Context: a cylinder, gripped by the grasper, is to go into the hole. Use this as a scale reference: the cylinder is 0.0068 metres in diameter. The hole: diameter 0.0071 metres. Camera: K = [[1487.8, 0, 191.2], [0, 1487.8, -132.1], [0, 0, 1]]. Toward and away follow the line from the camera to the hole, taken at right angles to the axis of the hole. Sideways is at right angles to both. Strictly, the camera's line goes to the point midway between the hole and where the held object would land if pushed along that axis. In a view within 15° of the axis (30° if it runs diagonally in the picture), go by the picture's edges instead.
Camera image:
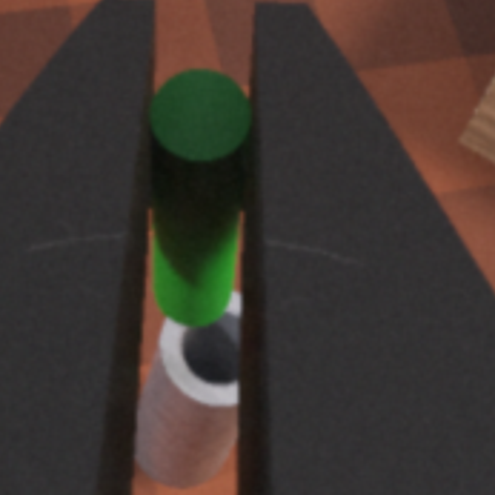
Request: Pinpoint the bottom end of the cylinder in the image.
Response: [193, 287]

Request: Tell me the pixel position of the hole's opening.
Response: [218, 345]

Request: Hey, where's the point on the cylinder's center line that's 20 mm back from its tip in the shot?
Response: [197, 196]

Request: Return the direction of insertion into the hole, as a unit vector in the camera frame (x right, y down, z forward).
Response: [-0.12, 0.58, 0.80]

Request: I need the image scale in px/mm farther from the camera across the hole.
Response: 10.4

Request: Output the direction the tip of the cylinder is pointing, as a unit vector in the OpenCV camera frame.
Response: [-0.01, 0.58, 0.82]

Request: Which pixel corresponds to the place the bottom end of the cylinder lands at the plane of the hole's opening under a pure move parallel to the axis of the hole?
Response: [174, 340]

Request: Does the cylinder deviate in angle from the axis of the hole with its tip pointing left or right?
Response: Right

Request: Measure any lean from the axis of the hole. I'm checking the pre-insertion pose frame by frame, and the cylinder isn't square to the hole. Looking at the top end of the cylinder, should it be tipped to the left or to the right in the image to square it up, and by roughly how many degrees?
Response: To the right, about 6°

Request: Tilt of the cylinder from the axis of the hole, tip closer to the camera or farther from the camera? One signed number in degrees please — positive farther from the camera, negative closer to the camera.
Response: 3

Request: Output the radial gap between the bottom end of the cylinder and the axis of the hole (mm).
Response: 4

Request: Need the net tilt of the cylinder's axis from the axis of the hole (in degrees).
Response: 6
